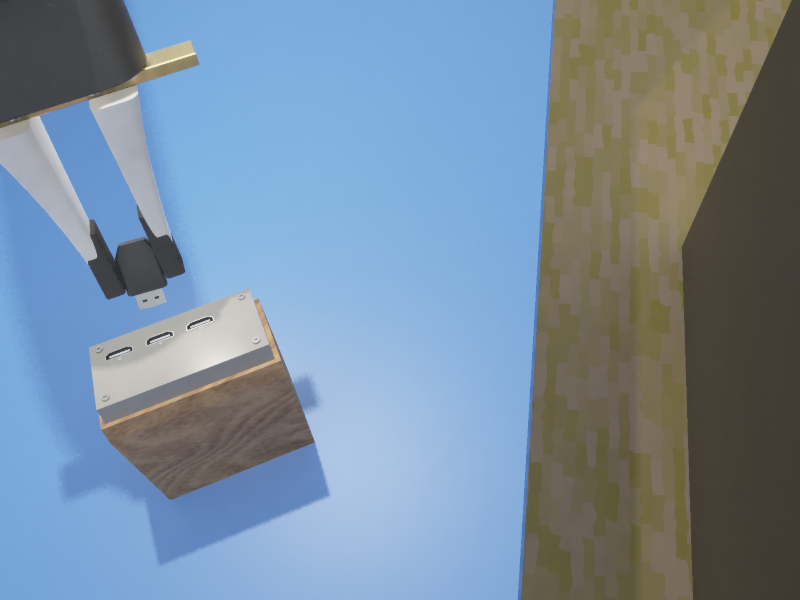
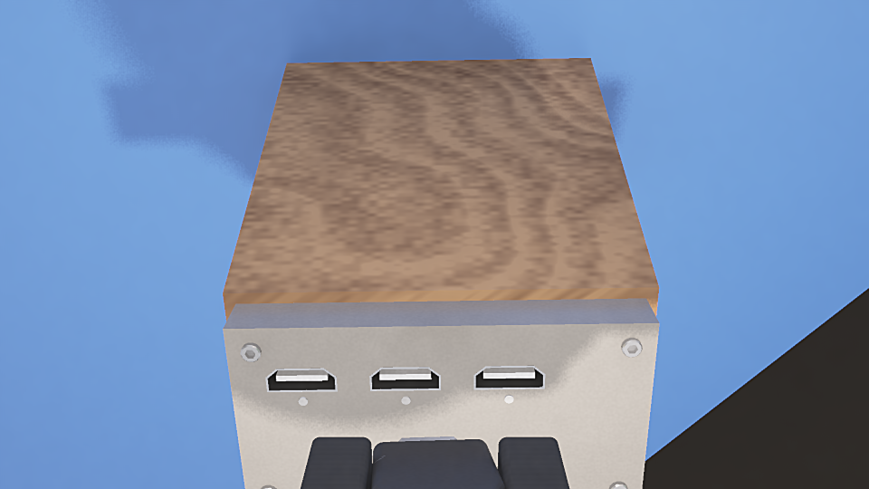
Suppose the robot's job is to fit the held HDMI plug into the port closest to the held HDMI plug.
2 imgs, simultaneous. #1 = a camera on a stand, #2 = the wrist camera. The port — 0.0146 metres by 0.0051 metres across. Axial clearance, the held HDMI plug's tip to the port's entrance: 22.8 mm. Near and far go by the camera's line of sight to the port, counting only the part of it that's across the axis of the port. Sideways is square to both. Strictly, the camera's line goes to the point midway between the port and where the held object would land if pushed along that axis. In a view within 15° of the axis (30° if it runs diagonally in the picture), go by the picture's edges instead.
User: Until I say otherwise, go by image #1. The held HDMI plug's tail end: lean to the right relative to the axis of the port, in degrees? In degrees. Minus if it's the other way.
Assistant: 8

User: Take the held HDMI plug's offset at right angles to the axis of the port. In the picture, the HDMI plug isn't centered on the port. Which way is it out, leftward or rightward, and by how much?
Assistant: Rightward, 5 mm

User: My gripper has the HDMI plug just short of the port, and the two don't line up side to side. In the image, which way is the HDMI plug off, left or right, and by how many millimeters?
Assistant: Right, 5 mm

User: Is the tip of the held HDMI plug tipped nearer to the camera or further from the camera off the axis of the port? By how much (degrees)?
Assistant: Nearer, 19°
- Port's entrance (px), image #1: [159, 337]
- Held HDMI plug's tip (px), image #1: [153, 305]
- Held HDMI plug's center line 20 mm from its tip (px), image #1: [141, 270]
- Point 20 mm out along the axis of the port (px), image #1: [145, 311]
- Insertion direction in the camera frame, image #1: [0.17, 0.71, 0.68]
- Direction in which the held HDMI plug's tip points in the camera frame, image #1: [0.21, 0.90, 0.38]
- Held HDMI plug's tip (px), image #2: [427, 448]
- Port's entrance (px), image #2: [405, 378]
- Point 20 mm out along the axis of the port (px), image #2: [400, 435]
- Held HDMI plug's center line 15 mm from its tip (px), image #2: [432, 475]
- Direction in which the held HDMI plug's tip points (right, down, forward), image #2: [-0.07, -0.05, 1.00]
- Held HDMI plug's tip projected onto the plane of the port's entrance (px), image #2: [429, 382]
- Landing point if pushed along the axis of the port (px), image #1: [169, 335]

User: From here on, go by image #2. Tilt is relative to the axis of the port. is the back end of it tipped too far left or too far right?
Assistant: right

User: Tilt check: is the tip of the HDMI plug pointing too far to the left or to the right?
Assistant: left
